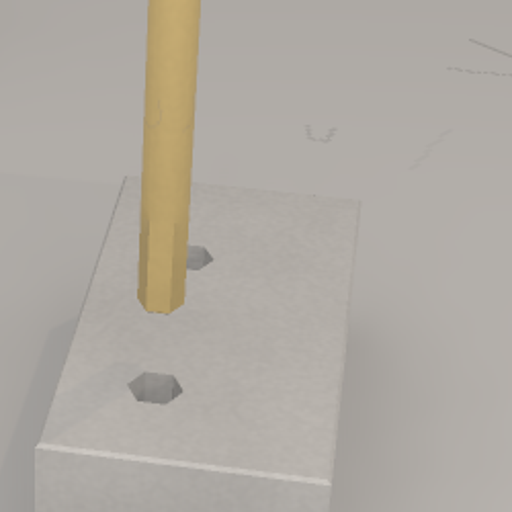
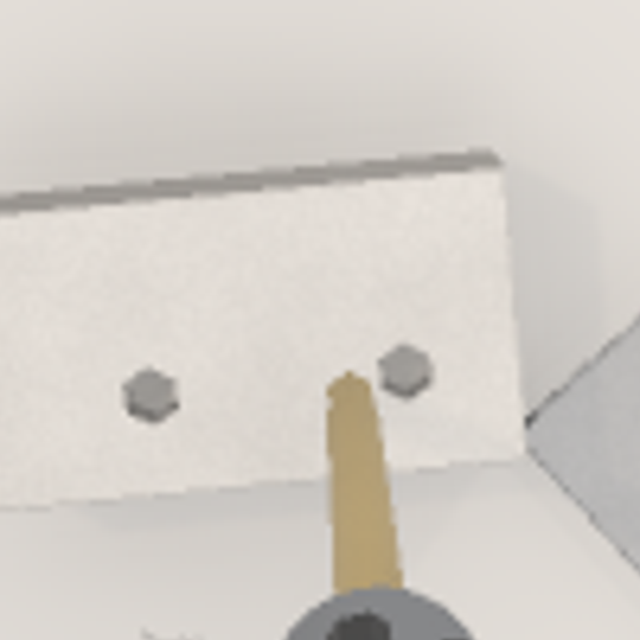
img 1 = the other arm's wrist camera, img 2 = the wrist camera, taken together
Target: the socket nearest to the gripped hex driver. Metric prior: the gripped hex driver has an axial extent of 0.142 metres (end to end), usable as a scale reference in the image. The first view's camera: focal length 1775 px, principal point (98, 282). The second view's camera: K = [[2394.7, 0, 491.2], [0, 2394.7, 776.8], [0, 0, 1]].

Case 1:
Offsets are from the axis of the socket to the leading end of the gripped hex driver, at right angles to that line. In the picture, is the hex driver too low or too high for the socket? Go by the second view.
It's too low in the picture.

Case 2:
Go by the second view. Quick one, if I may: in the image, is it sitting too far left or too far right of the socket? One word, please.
left
